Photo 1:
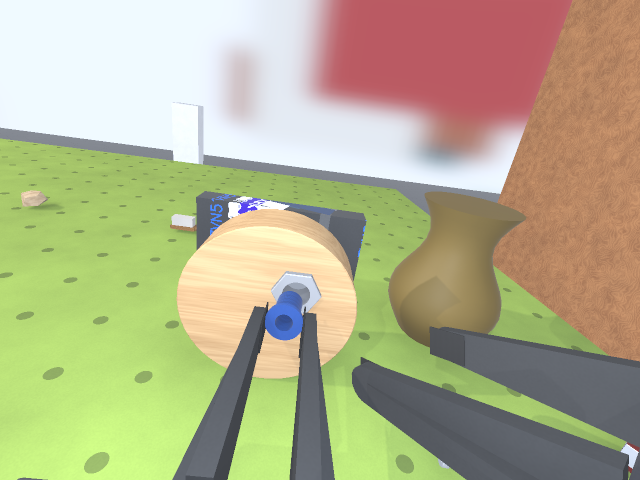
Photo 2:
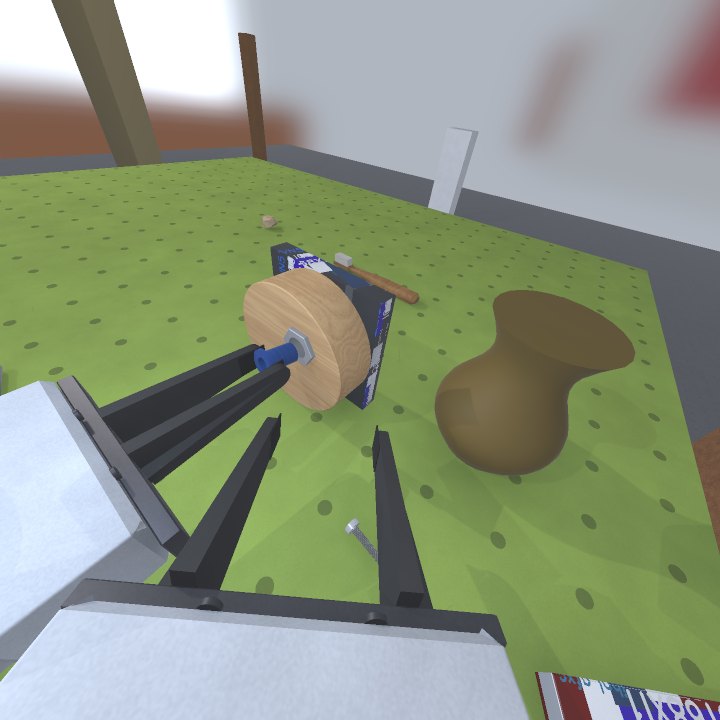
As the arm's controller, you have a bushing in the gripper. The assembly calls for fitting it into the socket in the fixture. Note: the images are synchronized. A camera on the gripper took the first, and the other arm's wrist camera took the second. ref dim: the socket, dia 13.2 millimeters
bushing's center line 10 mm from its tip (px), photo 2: (276, 358)
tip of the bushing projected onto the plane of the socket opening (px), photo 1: (290, 300)
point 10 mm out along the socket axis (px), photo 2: (282, 356)
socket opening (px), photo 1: (296, 294)
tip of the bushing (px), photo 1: (290, 302)
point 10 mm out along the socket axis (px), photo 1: (294, 307)
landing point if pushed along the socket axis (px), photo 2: (294, 350)

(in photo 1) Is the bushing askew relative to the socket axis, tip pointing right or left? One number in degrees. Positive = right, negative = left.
4
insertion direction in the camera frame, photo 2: [0.63, -0.48, 0.61]

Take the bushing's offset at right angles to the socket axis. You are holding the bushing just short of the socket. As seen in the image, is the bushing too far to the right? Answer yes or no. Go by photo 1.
No

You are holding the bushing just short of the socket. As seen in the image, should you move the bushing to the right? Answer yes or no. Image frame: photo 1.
Yes
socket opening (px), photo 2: (296, 348)
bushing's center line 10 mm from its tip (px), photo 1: (287, 312)

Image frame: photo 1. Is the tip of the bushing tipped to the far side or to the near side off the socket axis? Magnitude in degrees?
8 deg to the far side

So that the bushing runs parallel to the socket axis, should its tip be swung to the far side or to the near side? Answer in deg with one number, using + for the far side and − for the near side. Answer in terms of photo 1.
-8

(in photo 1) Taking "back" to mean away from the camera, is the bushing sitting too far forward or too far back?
too far back

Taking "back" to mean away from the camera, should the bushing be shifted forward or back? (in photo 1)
forward
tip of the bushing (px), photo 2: (291, 352)
